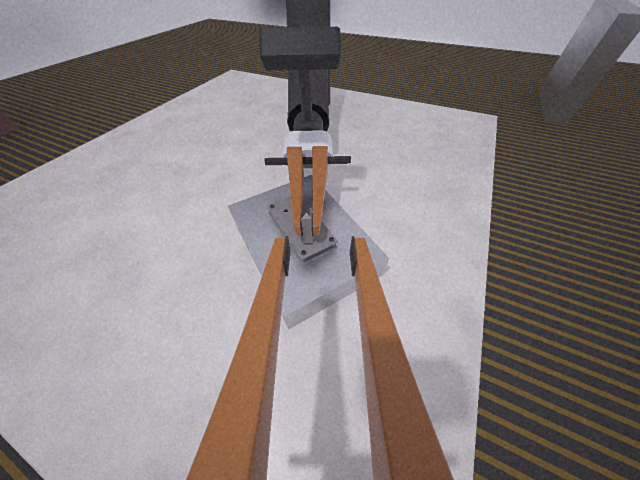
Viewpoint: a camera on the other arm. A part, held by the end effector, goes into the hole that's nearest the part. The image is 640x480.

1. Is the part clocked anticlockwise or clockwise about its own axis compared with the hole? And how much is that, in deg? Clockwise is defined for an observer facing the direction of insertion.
Can't tell exactly from this view: somewhere between 28° clockwise and 4° anticlockwise. I'd look again from closer, or from another side.
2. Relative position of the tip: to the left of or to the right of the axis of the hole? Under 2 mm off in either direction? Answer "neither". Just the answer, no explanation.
neither
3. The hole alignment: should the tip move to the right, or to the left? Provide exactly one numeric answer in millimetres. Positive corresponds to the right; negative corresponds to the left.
0.1
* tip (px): (308,241)
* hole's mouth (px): (308,241)
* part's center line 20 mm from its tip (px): (307,229)
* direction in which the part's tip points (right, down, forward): [0.01, 0.62, 0.78]
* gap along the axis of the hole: 0.5 mm
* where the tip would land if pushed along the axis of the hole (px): (308,241)
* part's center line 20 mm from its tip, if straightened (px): (307,229)
